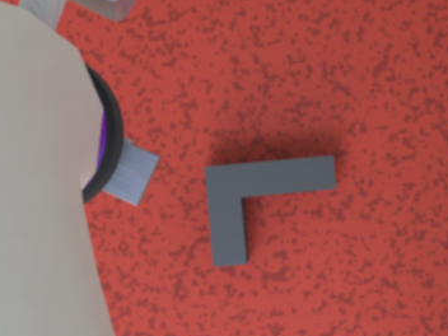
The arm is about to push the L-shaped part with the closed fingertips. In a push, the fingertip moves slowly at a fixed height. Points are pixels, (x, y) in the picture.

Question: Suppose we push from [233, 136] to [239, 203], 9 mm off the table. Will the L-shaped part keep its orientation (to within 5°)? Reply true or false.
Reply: false
